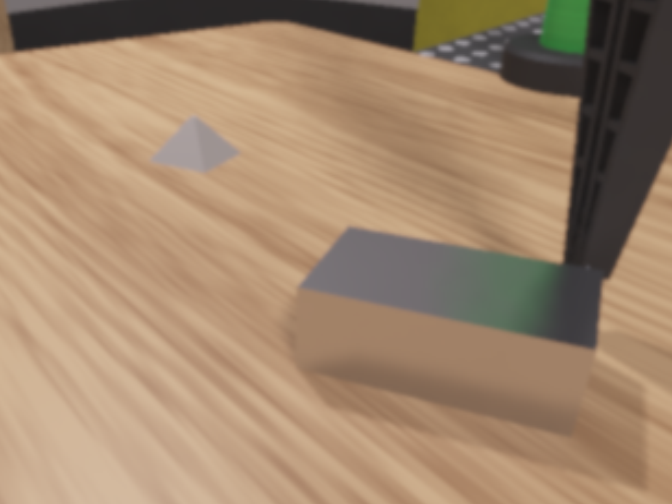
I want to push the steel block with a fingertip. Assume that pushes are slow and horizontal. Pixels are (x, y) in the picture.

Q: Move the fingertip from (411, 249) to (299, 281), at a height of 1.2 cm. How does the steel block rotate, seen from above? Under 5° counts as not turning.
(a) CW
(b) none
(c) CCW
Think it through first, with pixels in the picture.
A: In the picture, it goes mostly left.
The center of mass is at (447, 320).
The push's line passes above the center of mass.
Pushing left, above the center of mass, turns it counterclockwise.
Answer: c
